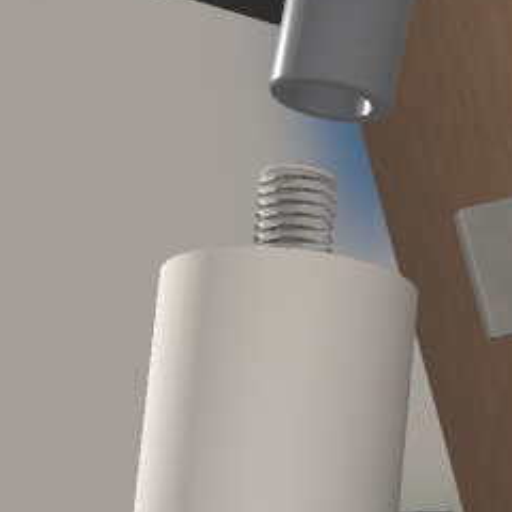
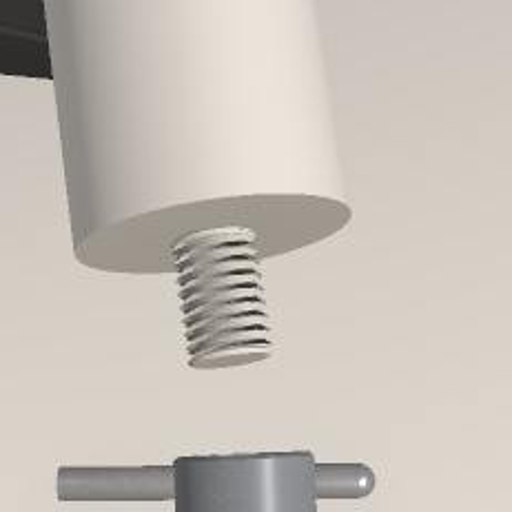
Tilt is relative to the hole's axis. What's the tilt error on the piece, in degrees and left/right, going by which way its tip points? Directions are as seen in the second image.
6° right

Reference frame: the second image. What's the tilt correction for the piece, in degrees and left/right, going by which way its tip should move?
6° left

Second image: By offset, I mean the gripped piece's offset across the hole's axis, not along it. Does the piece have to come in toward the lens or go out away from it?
out

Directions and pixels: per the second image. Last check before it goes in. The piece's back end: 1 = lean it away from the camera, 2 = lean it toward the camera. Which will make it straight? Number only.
2

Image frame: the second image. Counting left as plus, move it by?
-0.9 mm

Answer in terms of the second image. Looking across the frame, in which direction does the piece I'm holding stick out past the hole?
To the left.

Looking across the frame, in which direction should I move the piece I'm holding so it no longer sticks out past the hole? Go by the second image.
To the right.
